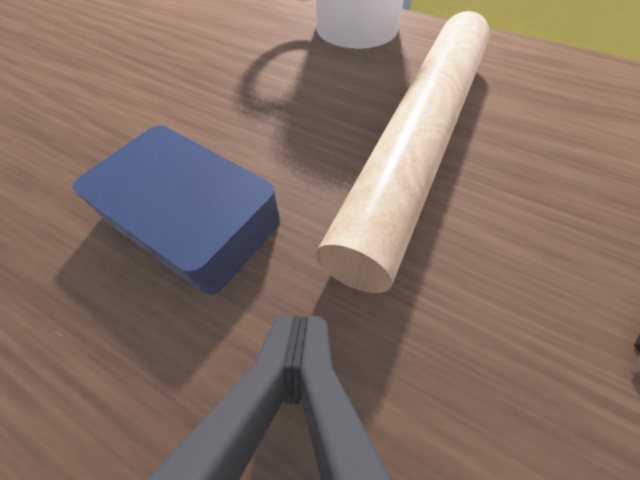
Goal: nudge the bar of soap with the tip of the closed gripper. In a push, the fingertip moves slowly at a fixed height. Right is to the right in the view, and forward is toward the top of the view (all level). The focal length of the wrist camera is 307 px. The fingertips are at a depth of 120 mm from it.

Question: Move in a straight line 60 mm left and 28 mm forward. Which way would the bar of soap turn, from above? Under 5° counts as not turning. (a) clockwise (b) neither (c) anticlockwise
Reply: a

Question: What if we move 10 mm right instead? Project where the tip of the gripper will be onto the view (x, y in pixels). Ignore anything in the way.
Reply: [326, 331]
